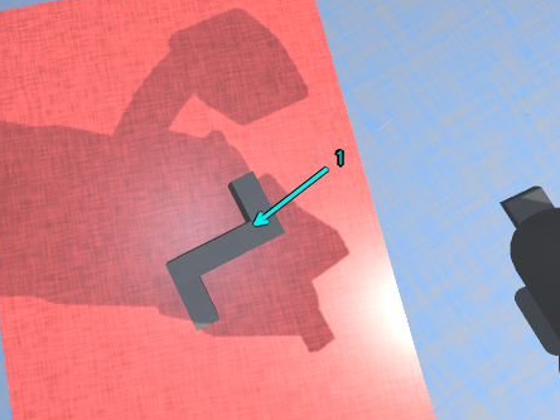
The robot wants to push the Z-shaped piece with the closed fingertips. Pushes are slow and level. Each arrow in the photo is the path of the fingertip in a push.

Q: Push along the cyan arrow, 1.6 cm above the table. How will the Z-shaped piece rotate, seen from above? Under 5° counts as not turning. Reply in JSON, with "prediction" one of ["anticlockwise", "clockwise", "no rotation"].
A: {"prediction": "no rotation"}

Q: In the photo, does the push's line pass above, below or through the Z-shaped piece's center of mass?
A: Through it

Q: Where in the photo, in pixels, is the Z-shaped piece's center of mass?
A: (223, 247)

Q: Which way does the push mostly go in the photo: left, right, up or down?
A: left

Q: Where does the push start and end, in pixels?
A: From (326, 169) to (255, 223)
